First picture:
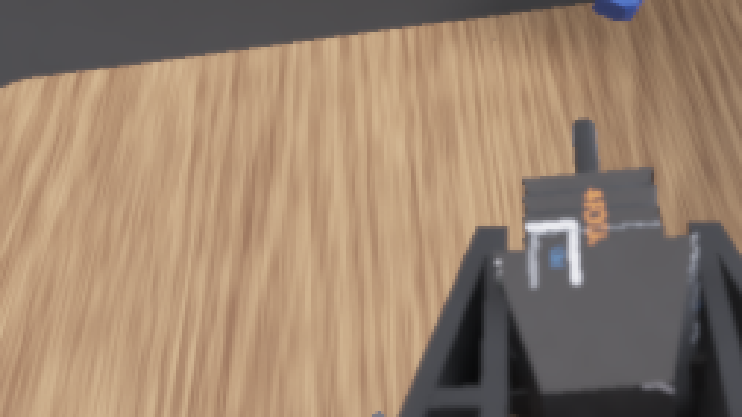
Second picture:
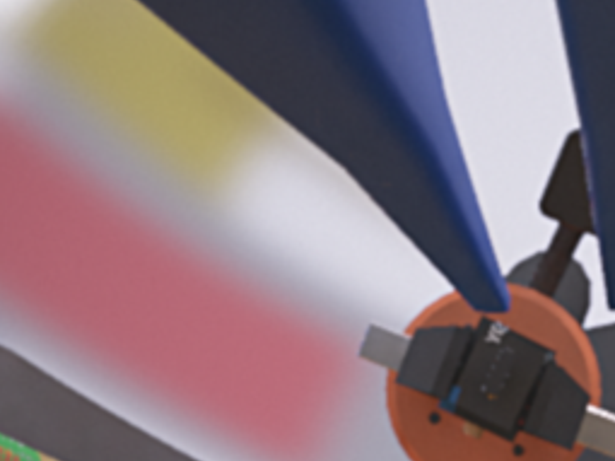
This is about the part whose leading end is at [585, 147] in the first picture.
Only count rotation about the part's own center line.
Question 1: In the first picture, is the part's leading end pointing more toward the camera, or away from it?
Away
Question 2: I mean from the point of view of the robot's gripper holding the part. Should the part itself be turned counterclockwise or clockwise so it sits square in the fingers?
Clockwise
